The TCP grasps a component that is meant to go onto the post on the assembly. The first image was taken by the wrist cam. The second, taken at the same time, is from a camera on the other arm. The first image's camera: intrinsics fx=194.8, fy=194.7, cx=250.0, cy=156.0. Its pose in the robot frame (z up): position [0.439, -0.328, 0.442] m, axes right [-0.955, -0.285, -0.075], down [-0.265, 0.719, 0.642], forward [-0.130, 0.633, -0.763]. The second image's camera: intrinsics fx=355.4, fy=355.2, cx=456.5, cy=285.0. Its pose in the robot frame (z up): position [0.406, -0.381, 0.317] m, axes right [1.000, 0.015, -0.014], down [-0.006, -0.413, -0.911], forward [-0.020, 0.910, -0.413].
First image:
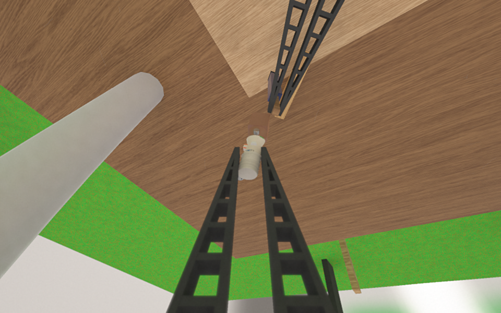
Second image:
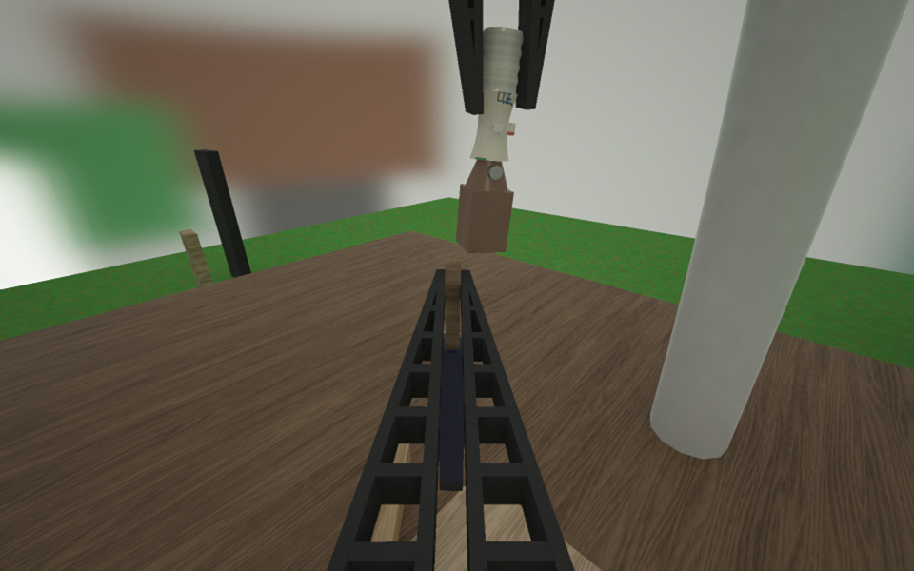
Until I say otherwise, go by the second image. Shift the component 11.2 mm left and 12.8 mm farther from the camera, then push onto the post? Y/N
No. That move goes the wrong way. Tilt the component's rear end 4° left and 5° closer to the camera, pivoting on its leading end. Turn it 17° clockwise, as seen from its rear end. Shift the component 11.2 mm left and 12.8 mm closer to the camera. Then slide it straight on.

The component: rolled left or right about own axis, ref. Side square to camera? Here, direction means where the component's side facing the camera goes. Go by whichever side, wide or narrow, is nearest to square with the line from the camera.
right
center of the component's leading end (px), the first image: (260, 120)
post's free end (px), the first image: (275, 112)
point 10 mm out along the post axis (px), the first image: (276, 116)
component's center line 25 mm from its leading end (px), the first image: (257, 133)
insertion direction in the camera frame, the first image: [0.08, -0.58, 0.81]
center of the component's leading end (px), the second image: (480, 246)
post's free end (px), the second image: (453, 260)
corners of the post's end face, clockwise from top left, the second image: (445, 257), (461, 257), (461, 264), (444, 263)
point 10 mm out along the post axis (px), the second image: (453, 237)
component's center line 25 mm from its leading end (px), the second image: (486, 187)
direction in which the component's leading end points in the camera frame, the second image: [-0.08, 0.91, 0.41]
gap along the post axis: 1.3 mm
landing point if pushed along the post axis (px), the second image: (479, 248)
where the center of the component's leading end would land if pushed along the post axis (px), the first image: (260, 120)

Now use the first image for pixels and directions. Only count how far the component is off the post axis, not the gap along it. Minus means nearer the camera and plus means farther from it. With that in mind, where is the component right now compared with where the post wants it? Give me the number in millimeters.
+8.0 mm
